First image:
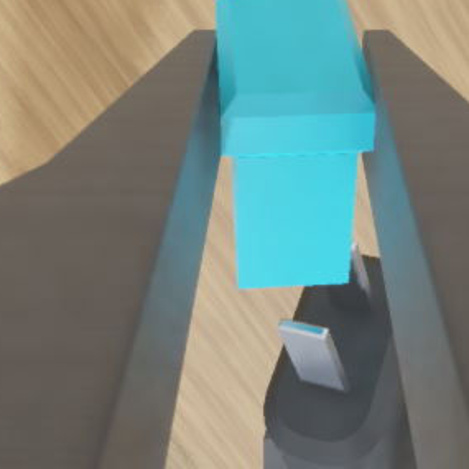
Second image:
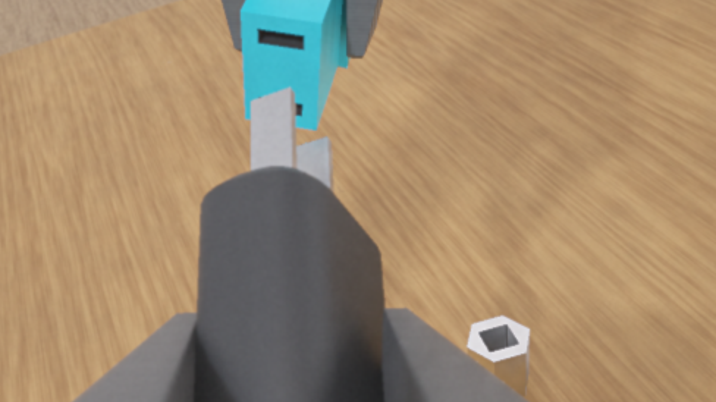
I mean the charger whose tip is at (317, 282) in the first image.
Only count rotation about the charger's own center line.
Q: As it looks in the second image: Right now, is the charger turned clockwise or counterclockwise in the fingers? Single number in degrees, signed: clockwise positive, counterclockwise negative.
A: -26
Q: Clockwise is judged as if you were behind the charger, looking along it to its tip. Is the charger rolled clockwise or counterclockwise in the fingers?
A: Counterclockwise
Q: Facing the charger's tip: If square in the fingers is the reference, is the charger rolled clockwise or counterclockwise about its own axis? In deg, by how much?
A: Clockwise, 26°
